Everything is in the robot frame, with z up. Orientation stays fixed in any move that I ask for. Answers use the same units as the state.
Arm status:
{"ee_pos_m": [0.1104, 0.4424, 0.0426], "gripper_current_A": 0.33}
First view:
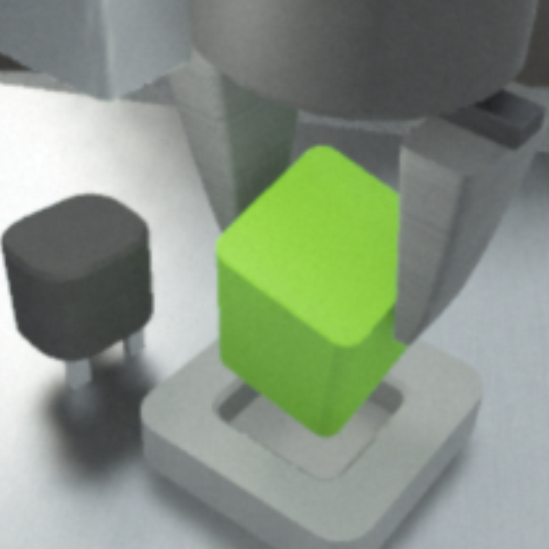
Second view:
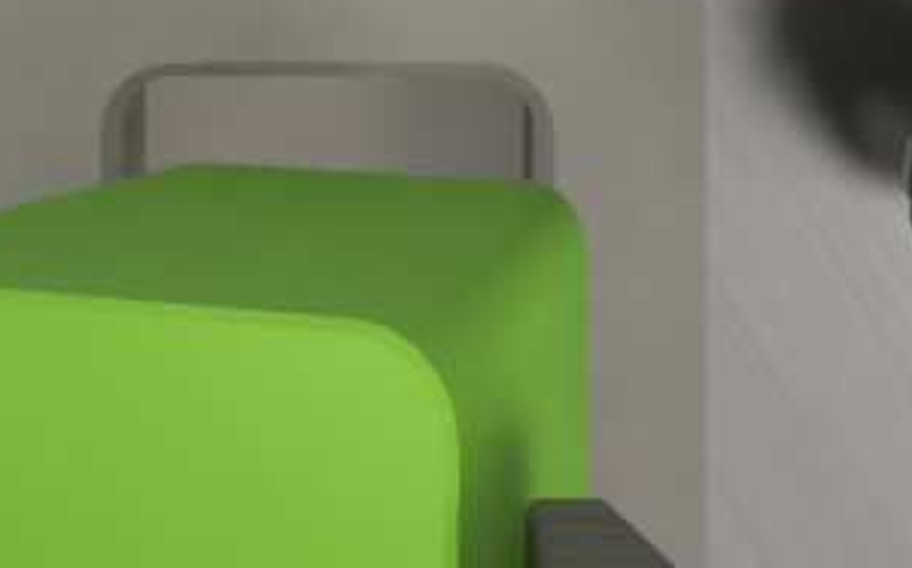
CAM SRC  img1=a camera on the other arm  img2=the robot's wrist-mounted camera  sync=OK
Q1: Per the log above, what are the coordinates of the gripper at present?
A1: [0.1104, 0.4424, 0.0426]

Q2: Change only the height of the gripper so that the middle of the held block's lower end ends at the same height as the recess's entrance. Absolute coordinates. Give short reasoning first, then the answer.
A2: Now at [0.1104, 0.4424, 0.0426]
Move by [0.0000, 0.0000, -0.0177]
x: 0.1104 + 0.0000 = 0.1104
y: 0.4424 + 0.0000 = 0.4424
z: 0.0426 - 0.0177 = 0.0249
=> [0.1104, 0.4424, 0.0249]
